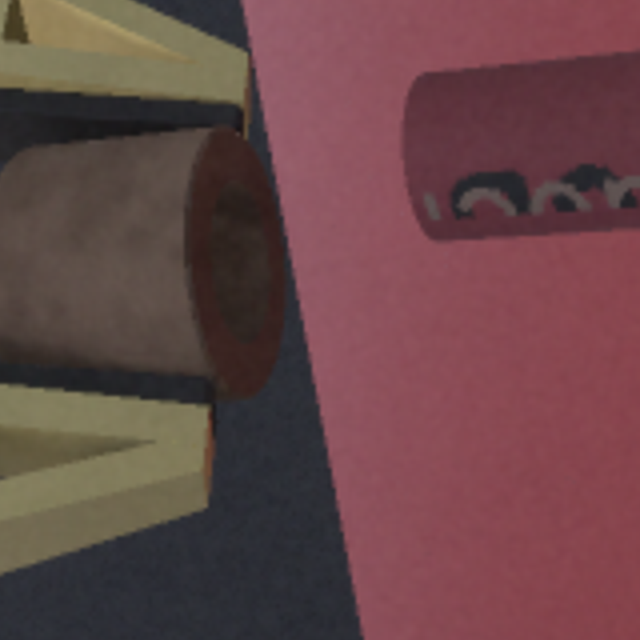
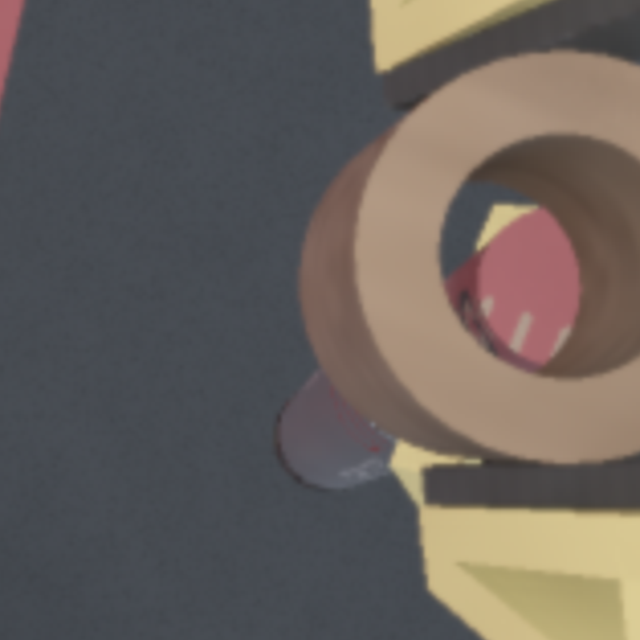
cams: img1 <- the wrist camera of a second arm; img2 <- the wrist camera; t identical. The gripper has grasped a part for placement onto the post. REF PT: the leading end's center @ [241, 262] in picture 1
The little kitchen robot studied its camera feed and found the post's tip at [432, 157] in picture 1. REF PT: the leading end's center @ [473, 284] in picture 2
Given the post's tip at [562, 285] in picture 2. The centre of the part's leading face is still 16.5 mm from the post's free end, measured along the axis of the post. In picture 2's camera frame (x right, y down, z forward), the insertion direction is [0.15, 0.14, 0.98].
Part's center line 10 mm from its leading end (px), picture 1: [105, 273]
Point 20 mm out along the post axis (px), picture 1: [141, 181]
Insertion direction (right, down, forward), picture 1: [0.92, -0.08, -0.38]
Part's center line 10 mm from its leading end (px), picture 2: [533, 265]
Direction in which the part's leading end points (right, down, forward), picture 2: [0.06, 0.08, 1.00]
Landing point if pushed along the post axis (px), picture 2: [424, 325]
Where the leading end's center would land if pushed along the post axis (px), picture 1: [474, 247]

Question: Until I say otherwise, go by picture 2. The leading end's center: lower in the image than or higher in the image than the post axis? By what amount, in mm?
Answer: 2.3 mm lower

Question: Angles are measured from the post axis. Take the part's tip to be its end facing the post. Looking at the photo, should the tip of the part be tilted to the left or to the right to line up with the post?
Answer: To the right.

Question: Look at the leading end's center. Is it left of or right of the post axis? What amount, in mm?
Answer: 8.4 mm left

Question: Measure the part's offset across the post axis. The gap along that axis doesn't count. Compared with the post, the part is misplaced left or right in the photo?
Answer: Left

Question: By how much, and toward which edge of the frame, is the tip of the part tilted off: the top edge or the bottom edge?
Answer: 4° toward the top edge
